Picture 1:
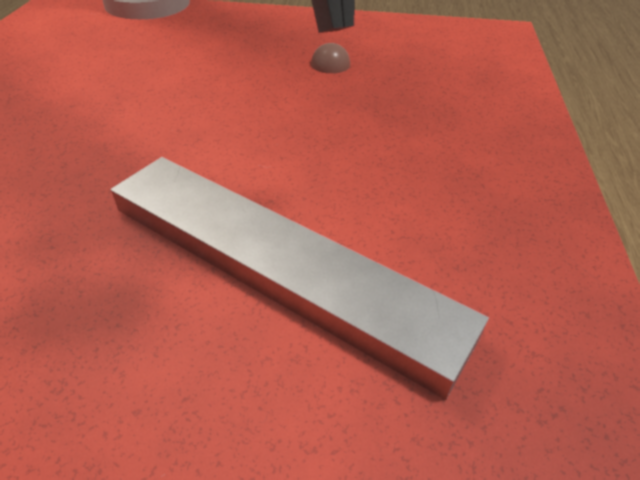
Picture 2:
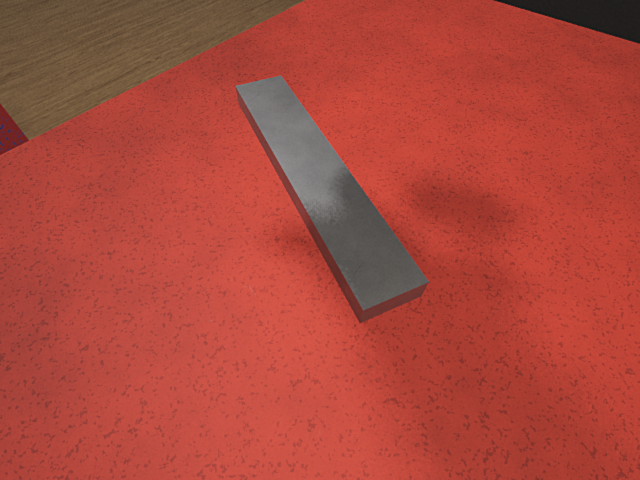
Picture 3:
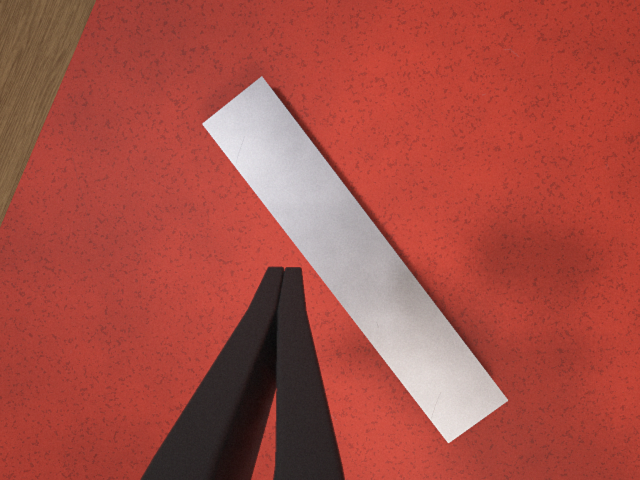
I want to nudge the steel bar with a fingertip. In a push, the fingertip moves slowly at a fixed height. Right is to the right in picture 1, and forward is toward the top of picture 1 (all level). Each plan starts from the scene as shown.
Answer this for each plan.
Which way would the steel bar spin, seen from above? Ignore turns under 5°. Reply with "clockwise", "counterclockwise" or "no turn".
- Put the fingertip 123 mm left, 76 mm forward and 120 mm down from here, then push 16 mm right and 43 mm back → counterclockwise
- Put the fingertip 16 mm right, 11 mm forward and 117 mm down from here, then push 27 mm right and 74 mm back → clockwise
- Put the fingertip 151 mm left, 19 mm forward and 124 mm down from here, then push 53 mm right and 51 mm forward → clockwise
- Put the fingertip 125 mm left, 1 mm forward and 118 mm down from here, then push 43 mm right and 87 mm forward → clockwise
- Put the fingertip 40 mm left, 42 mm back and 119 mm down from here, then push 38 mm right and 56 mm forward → counterclockwise
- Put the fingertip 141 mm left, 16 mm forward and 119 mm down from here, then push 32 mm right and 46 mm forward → clockwise
